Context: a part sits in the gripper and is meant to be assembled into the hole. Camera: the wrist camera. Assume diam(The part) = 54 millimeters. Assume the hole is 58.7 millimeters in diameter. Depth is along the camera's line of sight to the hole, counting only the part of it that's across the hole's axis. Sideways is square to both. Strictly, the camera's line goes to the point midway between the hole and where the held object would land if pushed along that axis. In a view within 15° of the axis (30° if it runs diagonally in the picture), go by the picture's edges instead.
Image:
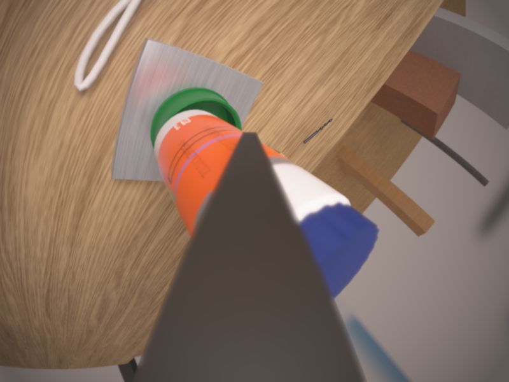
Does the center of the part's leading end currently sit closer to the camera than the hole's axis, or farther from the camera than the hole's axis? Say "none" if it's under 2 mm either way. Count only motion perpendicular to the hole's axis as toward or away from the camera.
Closer

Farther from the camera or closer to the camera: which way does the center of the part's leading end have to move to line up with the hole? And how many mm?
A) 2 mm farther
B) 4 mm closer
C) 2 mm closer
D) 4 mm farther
D

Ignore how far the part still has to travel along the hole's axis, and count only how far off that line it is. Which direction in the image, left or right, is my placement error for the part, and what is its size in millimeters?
Left, 9 mm

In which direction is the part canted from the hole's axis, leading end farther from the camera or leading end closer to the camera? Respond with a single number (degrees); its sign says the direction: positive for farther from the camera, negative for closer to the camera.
8.3

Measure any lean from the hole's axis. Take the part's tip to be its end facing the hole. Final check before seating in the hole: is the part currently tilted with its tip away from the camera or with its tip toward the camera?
It is tilted with its tip 8.3° away from the camera.

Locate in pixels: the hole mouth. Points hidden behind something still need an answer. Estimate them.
(202, 141)

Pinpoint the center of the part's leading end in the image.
(191, 147)

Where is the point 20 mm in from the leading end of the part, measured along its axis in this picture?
(201, 157)

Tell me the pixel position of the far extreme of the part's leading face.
(209, 170)

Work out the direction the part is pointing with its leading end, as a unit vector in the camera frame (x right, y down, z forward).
[-0.53, -0.50, 0.69]

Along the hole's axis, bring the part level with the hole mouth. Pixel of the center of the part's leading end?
(189, 144)
